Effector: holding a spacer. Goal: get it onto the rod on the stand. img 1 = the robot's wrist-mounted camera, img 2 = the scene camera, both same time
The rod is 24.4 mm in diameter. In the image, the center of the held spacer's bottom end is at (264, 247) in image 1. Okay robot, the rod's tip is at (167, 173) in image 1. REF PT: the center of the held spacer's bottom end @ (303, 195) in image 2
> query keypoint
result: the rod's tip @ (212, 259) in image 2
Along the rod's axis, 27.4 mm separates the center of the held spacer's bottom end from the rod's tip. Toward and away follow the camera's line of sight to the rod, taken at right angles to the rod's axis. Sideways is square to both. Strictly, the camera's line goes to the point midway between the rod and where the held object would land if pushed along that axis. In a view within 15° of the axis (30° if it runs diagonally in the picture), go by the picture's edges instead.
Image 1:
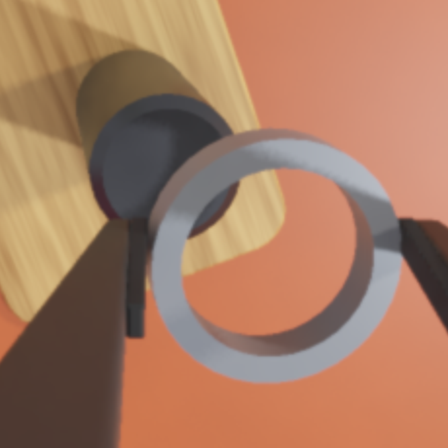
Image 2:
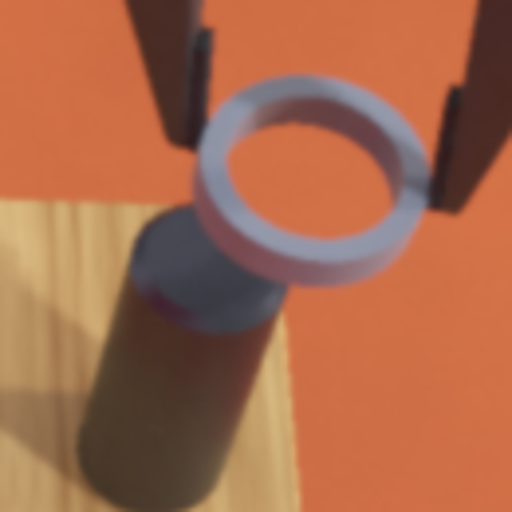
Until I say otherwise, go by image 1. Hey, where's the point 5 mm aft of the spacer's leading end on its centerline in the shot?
(274, 259)
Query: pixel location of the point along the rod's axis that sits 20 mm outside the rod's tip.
(185, 207)
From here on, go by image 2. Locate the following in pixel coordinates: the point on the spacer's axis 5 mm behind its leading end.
(311, 175)
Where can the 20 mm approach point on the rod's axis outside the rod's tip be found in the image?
(236, 184)
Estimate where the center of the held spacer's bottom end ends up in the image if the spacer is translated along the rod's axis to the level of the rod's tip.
(267, 298)
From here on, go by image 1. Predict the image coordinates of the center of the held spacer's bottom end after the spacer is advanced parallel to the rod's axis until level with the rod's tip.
(227, 194)
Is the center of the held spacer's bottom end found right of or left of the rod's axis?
right
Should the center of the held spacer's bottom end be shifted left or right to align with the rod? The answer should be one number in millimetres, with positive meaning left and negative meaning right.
6
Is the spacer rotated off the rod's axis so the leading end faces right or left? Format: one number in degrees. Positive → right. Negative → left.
-1
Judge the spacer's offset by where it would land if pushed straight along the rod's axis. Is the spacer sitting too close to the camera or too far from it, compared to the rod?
Too far
